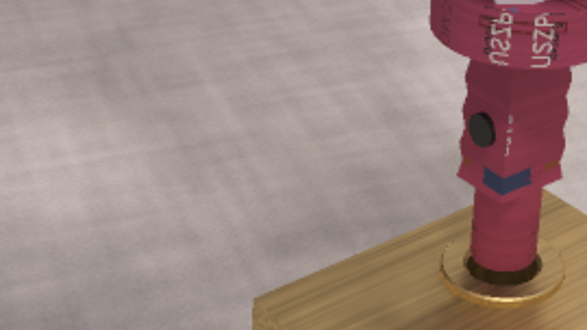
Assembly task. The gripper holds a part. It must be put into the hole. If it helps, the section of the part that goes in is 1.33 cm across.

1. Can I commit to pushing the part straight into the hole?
Yes. It's lined up and straight, so push it straight in.
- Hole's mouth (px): (502, 262)
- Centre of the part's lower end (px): (503, 253)
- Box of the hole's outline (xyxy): [466, 242, 538, 283]
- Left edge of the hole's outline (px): (467, 260)
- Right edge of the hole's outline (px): (538, 265)
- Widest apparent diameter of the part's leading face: 63 px
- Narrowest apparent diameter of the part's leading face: 36 px
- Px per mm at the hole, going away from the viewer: 2.9
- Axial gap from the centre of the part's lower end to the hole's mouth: 2.1 mm
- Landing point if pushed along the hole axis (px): (502, 262)
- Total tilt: 0°
